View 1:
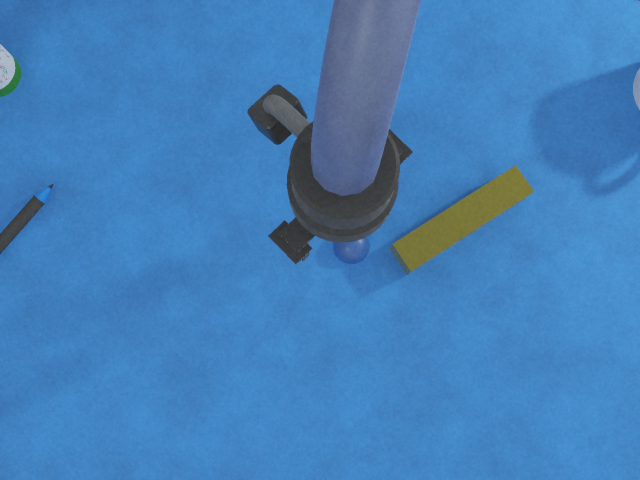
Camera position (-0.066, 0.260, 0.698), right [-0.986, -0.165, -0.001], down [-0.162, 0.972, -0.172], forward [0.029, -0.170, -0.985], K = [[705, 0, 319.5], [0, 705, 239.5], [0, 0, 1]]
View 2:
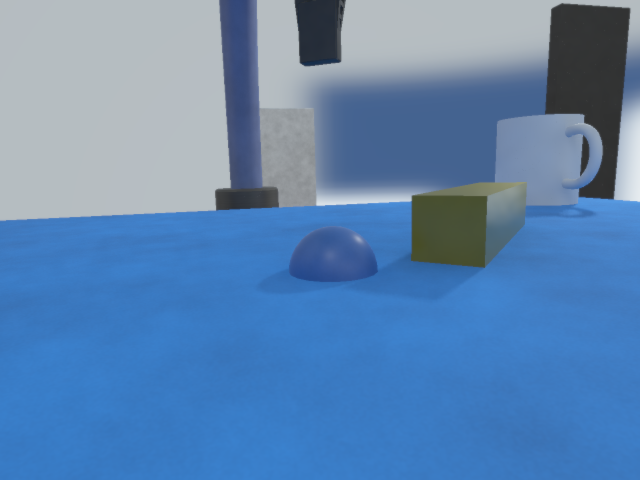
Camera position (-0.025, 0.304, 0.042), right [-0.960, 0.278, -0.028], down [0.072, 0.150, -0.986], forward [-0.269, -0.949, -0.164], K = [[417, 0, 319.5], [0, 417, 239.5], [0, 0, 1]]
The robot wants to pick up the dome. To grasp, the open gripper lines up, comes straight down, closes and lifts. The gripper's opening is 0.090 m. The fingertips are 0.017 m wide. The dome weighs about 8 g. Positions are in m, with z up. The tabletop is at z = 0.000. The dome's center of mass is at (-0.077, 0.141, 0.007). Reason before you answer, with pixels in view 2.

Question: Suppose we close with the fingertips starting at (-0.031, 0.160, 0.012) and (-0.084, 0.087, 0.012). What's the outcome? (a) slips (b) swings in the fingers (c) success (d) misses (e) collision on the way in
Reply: Open fingertips: (222, 259) and (315, 225)
Their height above the table: 0.012 m
Way in: clear.
Between the pads: nothing. They close 0.003 m to the side of it.
Answer: d
